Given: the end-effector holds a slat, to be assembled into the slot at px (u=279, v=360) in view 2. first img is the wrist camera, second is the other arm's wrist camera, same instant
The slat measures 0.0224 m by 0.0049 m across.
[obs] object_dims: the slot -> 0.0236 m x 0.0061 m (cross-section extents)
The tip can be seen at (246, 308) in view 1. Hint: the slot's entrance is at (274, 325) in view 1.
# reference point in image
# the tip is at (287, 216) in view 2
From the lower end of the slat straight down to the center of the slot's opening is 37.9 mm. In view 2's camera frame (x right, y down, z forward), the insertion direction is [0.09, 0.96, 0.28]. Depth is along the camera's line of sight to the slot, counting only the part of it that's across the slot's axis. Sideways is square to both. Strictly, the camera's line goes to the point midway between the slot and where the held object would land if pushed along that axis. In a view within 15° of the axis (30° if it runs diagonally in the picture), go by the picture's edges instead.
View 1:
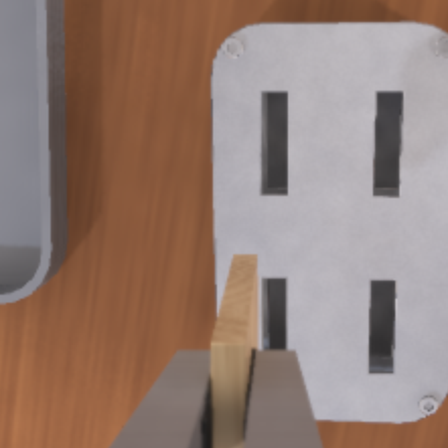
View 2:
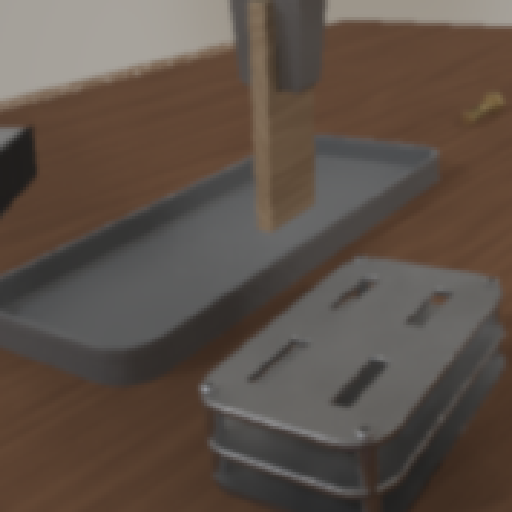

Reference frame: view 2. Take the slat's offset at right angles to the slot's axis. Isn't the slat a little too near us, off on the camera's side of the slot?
No

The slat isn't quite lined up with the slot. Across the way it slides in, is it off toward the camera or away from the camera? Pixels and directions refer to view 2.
away

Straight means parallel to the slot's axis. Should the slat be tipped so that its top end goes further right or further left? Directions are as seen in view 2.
left

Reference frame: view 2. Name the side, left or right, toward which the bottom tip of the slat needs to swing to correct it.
right

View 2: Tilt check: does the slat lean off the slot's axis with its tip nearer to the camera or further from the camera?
further

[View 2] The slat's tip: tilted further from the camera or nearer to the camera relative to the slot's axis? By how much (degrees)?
3.3 deg further
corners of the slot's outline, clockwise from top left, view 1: (262, 278), (287, 278), (287, 370), (262, 370)
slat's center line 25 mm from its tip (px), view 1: (241, 342)
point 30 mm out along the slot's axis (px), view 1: (260, 361)
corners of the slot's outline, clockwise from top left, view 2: (245, 379), (292, 338), (310, 342), (263, 384)
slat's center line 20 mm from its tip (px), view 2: (285, 150)
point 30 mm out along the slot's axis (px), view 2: (267, 263)
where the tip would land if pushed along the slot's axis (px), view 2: (300, 335)
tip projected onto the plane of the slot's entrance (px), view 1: (266, 269)
